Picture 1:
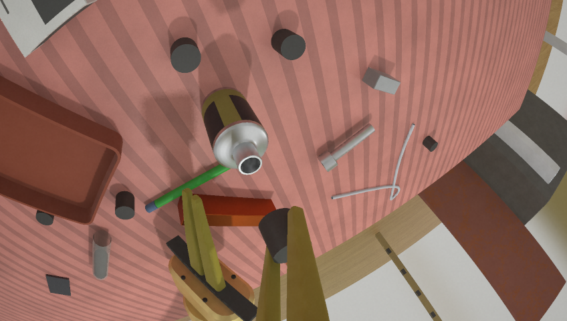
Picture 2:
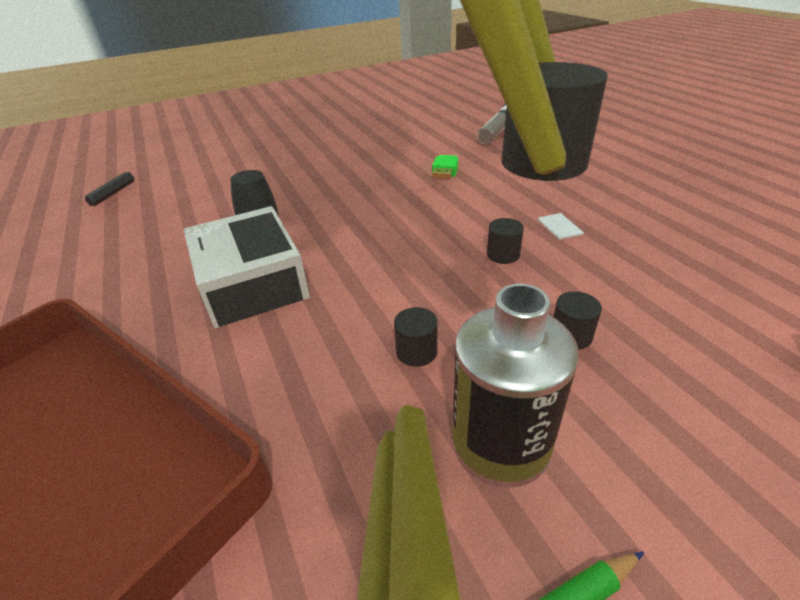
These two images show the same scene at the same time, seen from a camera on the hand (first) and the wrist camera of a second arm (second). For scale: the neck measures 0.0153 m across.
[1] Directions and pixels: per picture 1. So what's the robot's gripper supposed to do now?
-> It's lined up and straight, so push it straight on.
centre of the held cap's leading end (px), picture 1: [276, 220]
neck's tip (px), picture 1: [250, 165]
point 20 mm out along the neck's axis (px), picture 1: [262, 189]
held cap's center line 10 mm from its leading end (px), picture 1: [284, 236]
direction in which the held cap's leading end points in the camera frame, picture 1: [-0.40, -0.63, 0.66]
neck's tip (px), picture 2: [523, 299]
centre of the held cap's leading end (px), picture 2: [543, 163]
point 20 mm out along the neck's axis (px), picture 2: [532, 240]
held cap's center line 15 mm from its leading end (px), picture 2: [554, 95]
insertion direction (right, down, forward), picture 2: [0.05, 0.77, 0.64]
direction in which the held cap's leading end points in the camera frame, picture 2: [0.05, 0.77, 0.64]
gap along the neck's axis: 41.4 mm
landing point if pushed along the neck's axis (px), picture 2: [522, 300]
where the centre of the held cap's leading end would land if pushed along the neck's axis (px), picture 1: [250, 166]
